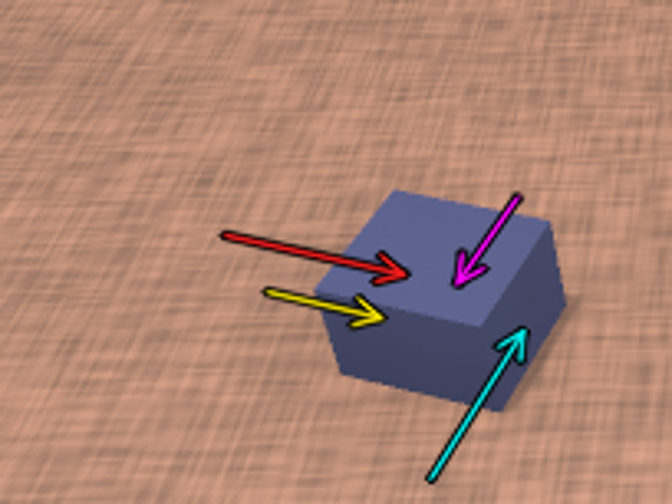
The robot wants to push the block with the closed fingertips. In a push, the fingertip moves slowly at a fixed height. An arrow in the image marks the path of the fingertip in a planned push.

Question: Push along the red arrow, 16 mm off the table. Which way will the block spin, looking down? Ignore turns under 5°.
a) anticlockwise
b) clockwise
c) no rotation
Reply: c
